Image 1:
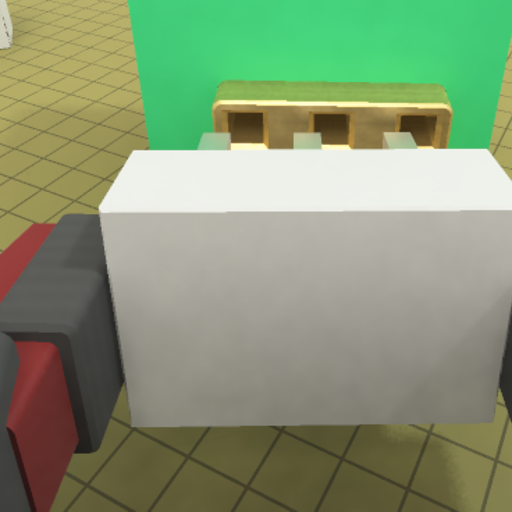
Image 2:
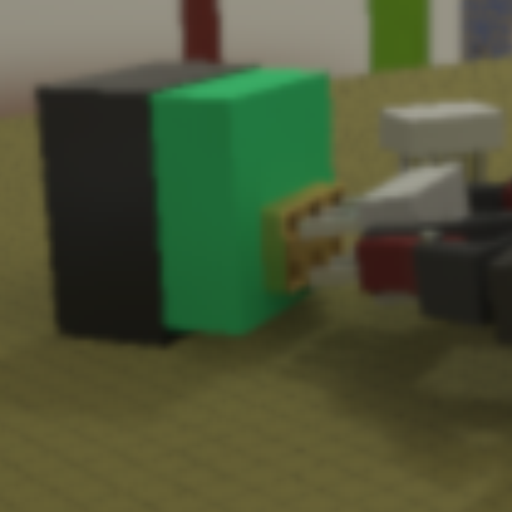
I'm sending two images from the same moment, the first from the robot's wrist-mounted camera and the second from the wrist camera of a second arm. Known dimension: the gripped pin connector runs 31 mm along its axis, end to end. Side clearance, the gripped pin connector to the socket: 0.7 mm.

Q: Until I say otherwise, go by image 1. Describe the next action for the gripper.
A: Tilt the gripped pin connector's tail end 2° to the left and 9° away from the viewer, pivoting on its leading end. Move the gripped pin connector 3.3 mm to the right. Then push it straight in.
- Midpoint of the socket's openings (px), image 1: [330, 168]
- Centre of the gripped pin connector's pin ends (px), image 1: [306, 185]
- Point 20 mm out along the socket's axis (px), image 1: [332, 260]
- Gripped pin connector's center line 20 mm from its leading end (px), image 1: [310, 263]
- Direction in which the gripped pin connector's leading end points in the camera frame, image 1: [-0.02, -0.41, 0.91]
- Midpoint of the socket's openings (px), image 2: [317, 237]
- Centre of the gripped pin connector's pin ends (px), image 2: [328, 241]
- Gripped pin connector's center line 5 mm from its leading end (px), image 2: [346, 239]
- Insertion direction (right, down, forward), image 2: [-0.95, -0.07, 0.30]
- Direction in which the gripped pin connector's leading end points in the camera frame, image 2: [-0.95, 0.10, 0.30]
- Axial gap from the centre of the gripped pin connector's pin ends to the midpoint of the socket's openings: 4.6 mm
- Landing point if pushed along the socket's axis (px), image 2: [311, 240]
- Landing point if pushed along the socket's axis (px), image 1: [307, 167]
